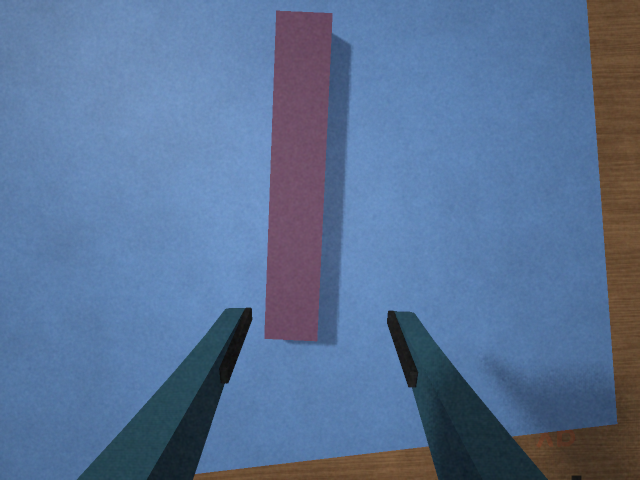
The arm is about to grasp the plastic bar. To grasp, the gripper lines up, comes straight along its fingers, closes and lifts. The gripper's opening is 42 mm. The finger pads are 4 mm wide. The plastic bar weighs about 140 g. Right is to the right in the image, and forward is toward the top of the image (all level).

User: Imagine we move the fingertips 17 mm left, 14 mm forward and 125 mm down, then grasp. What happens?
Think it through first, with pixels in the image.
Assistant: Open fingertips: [265, 241] and [325, 243]
Their height above the table: 9 mm
Way in: clear.
The fingers overlap it by 13 mm from their tips.
Width at the pads: 35 mm
Once gripped, the pads press on it head-on.
Weight: about 140 g
Center of mass: [298, 183]
The pads can hold that.
Answer: It's held firmly, and lifts cleanly.

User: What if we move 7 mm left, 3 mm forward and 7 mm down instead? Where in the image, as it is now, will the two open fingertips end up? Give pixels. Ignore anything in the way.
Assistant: [236, 299] and [362, 302]

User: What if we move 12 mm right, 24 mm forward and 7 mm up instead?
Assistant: [289, 239] and [437, 241]

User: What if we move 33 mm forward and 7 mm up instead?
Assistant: [245, 205] and [394, 208]

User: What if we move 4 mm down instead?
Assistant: [255, 309] and [384, 312]

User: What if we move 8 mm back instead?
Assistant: [252, 339] and [386, 342]

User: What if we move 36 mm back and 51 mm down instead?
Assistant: [276, 356] and [364, 358]

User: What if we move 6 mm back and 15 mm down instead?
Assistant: [261, 318] and [378, 321]

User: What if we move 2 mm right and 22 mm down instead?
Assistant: [269, 296] and [380, 298]
